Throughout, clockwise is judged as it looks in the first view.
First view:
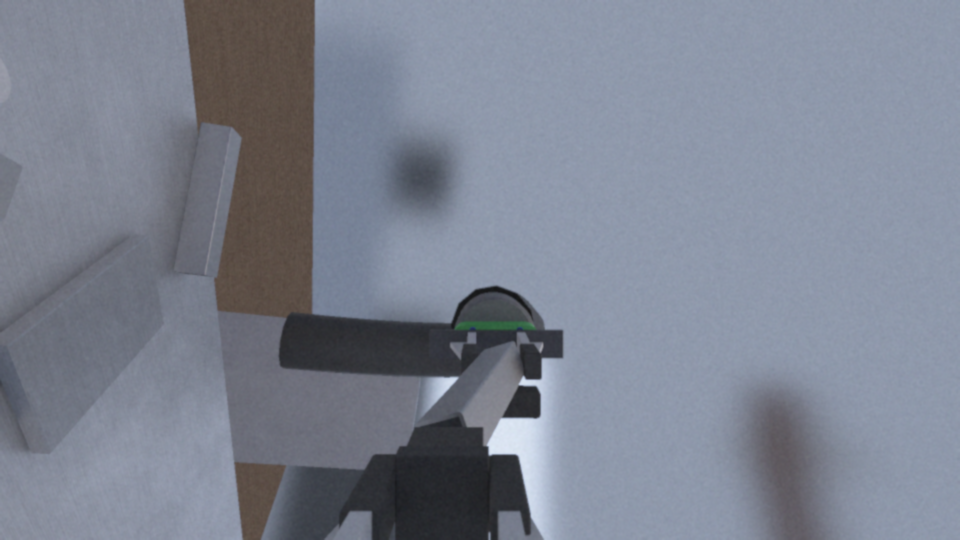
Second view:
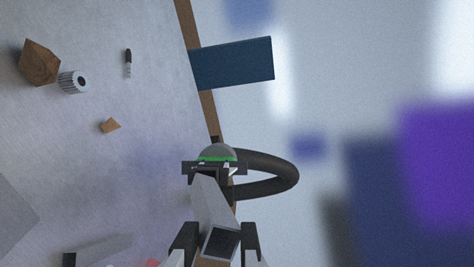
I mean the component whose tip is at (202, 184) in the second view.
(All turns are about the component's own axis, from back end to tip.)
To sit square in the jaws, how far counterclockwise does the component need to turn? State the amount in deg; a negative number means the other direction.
-21

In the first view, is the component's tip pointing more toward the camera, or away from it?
toward

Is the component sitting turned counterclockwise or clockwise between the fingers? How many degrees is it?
counterclockwise, 21 degrees
